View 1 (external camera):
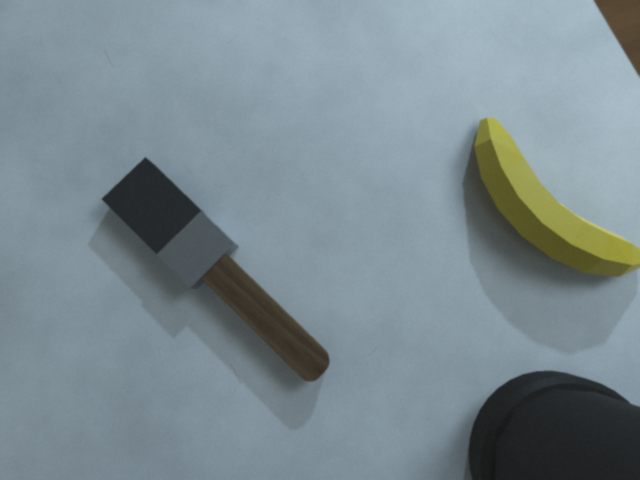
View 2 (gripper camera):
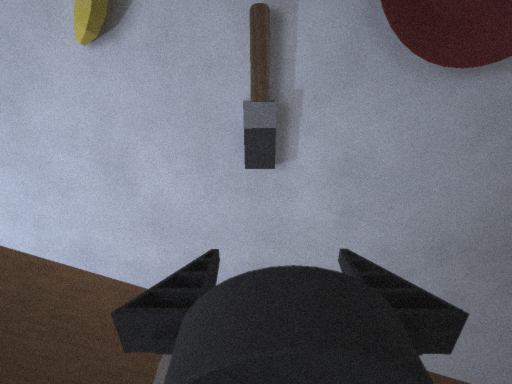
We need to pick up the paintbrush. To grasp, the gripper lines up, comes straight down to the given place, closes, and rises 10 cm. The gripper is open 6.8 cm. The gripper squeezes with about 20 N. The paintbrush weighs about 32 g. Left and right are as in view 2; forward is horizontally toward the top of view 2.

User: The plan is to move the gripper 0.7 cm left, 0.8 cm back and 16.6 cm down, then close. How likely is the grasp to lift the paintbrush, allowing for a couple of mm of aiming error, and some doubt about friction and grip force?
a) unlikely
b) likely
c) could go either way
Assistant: b
